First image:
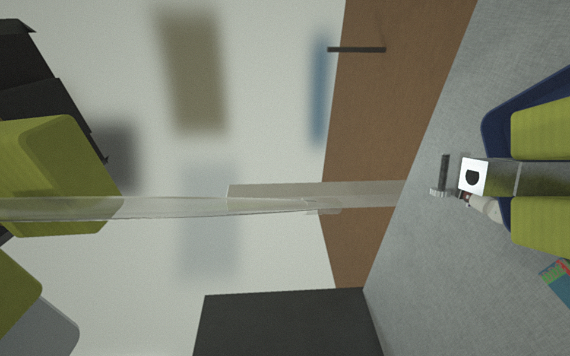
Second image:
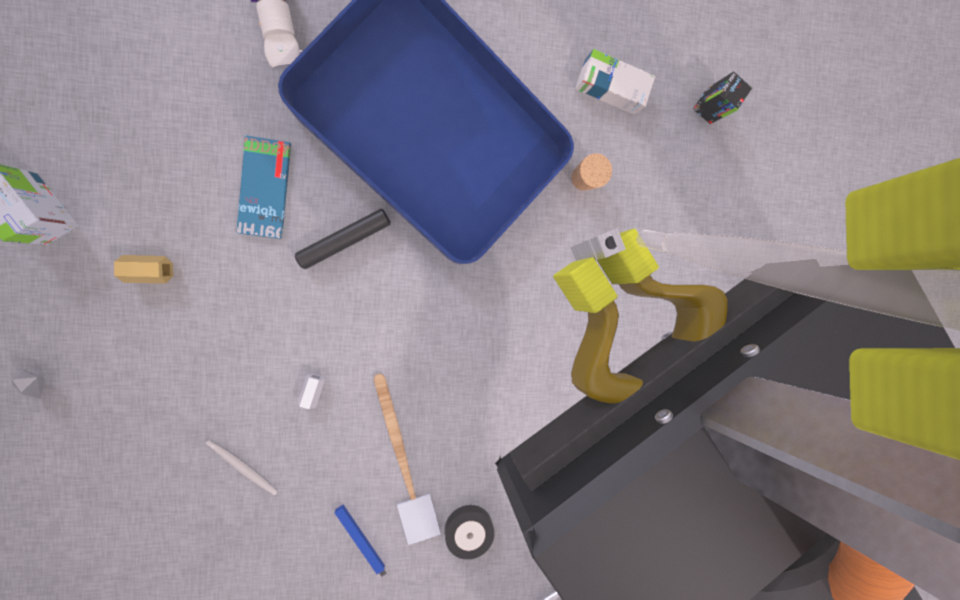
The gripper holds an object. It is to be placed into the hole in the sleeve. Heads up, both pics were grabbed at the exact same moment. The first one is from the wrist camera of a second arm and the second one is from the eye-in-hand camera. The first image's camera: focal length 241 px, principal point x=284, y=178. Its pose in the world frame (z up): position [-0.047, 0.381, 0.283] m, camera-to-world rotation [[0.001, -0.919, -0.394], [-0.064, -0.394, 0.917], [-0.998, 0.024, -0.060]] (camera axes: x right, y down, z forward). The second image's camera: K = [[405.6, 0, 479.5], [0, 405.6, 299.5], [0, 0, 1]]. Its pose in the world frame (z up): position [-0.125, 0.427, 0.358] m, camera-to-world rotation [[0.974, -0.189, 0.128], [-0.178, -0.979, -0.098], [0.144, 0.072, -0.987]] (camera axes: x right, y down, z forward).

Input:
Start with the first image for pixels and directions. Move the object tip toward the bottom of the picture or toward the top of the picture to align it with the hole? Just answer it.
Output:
Up
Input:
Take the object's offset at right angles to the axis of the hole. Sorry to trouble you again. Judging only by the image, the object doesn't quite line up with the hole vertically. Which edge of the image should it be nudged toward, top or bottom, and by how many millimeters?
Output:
Top, 6 mm
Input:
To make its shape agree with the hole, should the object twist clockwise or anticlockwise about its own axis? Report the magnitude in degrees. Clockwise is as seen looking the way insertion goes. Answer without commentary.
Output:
Anticlockwise, 2 deg
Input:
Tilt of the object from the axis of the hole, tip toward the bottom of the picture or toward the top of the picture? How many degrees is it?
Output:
0 deg
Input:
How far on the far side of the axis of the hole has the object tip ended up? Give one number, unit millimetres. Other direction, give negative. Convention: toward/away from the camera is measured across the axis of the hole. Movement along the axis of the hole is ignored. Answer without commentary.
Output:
1
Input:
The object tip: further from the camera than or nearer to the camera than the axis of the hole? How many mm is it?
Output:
Further, 1 mm
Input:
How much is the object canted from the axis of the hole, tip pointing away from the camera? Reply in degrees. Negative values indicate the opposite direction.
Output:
21
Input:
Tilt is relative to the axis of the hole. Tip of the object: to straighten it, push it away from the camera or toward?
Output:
Toward
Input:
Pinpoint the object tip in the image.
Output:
x=337, y=204
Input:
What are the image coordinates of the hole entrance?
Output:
x=472, y=176
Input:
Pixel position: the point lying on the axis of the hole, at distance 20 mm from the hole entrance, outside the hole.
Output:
x=376, y=175
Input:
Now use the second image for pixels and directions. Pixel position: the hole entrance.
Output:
x=611, y=242
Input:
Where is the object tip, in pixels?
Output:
x=643, y=238
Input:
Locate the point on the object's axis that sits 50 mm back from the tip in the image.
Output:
x=929, y=295
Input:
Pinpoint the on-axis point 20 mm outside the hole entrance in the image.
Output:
x=646, y=230
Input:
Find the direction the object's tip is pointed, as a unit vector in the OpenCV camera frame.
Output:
[-0.34, -0.28, 0.90]
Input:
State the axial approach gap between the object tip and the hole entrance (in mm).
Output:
28 mm
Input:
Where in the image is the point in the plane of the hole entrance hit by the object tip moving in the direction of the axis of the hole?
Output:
x=594, y=253
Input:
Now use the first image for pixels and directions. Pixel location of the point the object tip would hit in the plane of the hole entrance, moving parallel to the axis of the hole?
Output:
x=471, y=205
